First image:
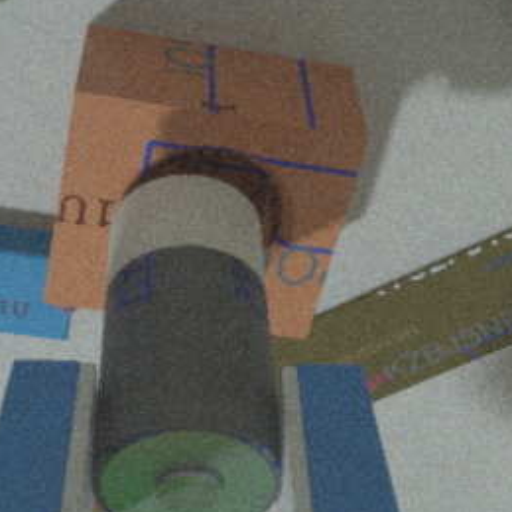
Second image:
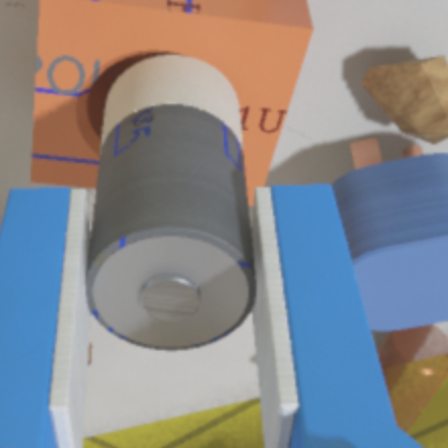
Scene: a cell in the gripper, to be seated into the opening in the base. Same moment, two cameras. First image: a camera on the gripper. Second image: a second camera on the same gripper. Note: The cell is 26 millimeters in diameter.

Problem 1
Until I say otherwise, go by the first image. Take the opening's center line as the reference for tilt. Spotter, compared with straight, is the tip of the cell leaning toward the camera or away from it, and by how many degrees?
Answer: Toward the camera, 6°

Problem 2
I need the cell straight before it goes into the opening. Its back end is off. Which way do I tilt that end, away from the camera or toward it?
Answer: Toward the camera.

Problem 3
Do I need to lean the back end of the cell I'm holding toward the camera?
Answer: Yes.

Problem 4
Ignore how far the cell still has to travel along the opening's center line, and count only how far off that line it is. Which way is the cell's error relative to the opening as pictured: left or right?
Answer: Left

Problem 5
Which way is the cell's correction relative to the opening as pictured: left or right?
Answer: Right

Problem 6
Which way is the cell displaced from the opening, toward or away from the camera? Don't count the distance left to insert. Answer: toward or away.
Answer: away
